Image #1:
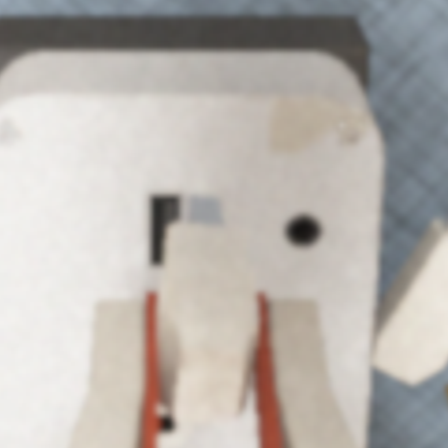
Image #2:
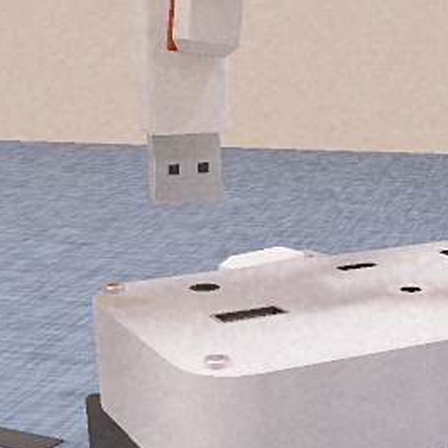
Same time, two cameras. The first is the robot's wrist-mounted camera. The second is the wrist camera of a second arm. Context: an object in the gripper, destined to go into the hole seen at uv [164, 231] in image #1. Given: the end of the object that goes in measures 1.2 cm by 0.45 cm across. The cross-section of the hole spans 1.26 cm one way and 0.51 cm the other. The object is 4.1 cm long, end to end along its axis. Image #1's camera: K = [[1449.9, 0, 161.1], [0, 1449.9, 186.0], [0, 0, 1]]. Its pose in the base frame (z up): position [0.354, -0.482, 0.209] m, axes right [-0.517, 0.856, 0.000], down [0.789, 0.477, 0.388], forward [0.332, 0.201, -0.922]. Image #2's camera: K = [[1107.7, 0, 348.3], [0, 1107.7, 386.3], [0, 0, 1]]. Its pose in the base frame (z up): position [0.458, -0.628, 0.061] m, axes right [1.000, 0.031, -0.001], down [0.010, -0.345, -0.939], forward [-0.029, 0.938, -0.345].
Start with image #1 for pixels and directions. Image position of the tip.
[200, 234]
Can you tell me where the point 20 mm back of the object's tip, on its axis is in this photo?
[204, 300]
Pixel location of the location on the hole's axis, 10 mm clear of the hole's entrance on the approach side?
[165, 259]
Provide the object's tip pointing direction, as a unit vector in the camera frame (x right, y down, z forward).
[0.00, -0.39, 0.92]
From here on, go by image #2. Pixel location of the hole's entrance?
[249, 314]
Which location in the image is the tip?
[186, 199]
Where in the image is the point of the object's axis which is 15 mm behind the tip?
[182, 112]
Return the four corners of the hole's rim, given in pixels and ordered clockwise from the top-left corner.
[212, 315], [274, 306], [286, 312], [223, 322]
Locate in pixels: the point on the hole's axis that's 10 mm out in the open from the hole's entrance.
[247, 260]
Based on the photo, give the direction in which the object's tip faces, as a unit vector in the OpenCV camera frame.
[0.00, 0.94, 0.35]
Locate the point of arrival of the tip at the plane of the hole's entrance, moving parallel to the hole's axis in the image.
[192, 314]
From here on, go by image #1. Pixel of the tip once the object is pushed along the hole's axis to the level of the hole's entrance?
[197, 176]
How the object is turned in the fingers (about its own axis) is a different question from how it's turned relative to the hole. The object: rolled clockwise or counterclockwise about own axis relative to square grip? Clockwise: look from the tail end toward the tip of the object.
Clockwise
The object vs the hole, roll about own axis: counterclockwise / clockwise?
Clockwise
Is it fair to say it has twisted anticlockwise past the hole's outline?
No
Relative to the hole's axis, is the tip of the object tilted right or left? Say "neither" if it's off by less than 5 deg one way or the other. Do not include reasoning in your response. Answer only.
neither
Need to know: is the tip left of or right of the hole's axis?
Right
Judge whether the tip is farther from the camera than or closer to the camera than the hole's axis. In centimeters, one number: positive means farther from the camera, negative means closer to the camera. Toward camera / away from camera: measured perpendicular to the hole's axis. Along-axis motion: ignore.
-0.90
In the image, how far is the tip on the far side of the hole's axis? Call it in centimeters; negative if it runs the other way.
-0.90
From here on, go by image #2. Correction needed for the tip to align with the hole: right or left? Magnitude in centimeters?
1.04 cm right
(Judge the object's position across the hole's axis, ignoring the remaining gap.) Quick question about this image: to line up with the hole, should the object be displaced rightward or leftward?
It should be displaced rightward.
